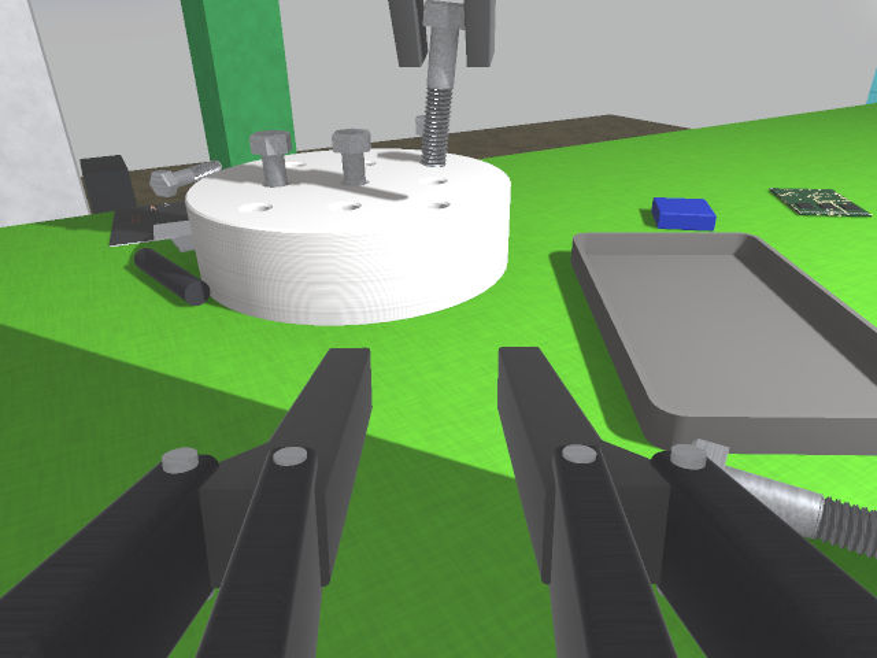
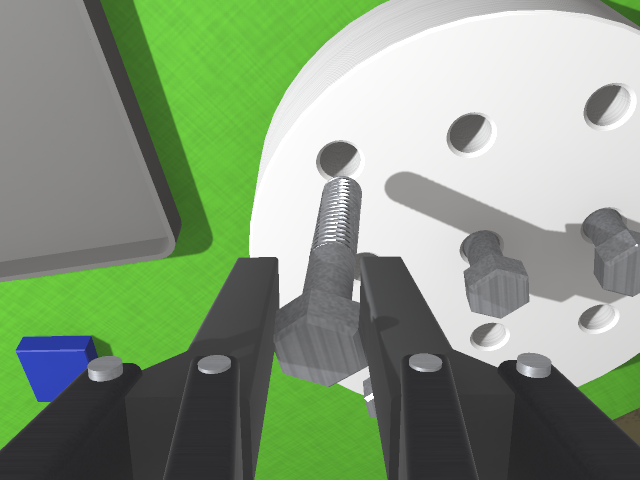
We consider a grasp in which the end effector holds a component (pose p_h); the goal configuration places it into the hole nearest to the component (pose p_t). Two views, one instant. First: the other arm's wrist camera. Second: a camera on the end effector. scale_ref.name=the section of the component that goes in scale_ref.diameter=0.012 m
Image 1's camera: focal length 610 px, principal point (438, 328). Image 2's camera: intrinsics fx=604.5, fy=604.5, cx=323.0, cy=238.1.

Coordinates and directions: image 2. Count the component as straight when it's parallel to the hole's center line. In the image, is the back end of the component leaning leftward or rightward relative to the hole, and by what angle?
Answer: Leftward, 6°
